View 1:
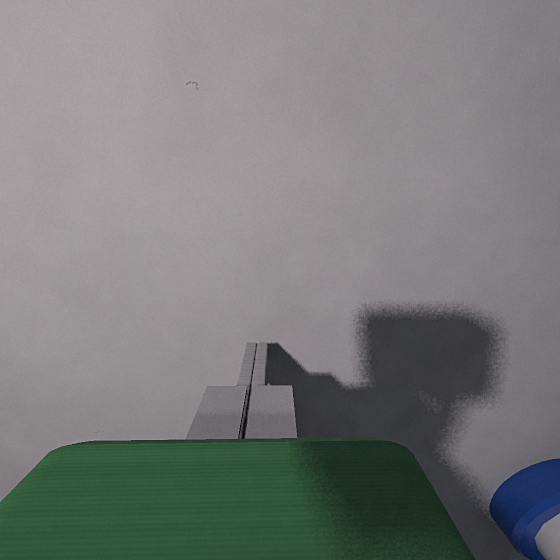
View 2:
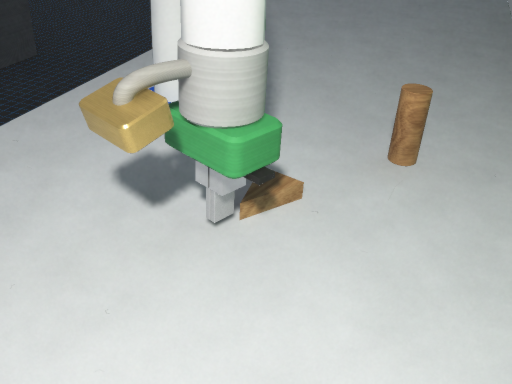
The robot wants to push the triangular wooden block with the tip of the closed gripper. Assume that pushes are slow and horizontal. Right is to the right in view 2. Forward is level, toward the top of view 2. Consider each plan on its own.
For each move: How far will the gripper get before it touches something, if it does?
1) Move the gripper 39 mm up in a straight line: All the way
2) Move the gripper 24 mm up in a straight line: All the way
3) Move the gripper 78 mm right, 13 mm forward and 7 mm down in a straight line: About 7 mm
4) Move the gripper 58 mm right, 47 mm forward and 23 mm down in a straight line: About 9 mm
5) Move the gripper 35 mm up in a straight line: All the way
